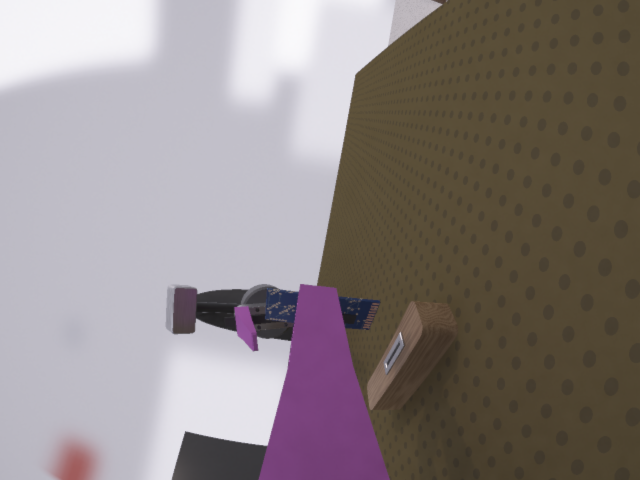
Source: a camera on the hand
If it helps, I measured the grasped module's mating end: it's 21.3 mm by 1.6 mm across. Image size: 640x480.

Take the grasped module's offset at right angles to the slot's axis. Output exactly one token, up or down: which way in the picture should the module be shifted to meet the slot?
down
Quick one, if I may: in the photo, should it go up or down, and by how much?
Down, 21 mm
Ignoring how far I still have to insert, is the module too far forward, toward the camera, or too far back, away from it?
It's too far forward.
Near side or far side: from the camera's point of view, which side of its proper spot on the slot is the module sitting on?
Near side
